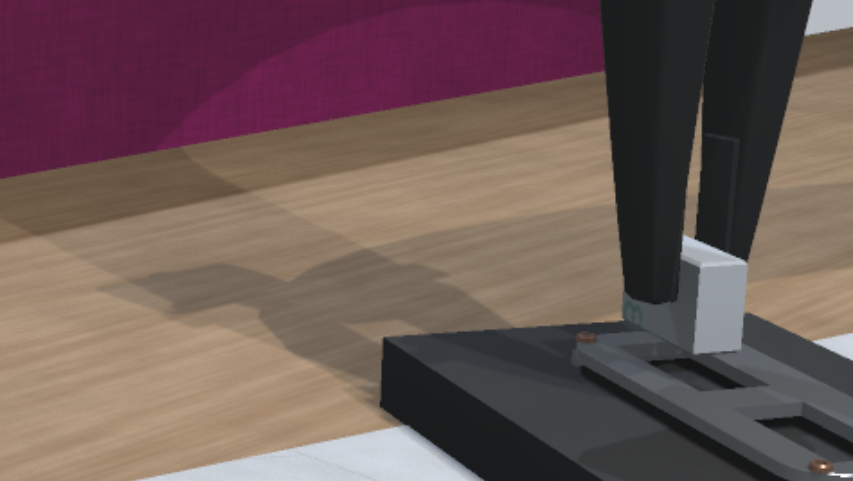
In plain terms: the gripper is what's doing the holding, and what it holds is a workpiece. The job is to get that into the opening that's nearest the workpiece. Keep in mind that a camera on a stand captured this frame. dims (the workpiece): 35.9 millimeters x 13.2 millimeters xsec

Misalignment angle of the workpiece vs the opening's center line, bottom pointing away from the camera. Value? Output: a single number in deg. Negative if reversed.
0
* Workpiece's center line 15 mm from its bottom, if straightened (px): (684, 277)
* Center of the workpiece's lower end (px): (679, 336)
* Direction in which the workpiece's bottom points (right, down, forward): [-0.04, 0.95, 0.30]
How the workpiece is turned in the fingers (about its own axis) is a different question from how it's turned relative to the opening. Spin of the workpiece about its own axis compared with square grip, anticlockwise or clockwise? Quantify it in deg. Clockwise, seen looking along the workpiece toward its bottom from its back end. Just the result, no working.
23° clockwise
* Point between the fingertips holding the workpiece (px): (684, 292)
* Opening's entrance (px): (691, 365)
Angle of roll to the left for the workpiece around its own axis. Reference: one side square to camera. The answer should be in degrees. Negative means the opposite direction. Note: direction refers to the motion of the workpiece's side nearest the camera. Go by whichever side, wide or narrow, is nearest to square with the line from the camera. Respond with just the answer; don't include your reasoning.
-31
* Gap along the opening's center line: 7.7 mm
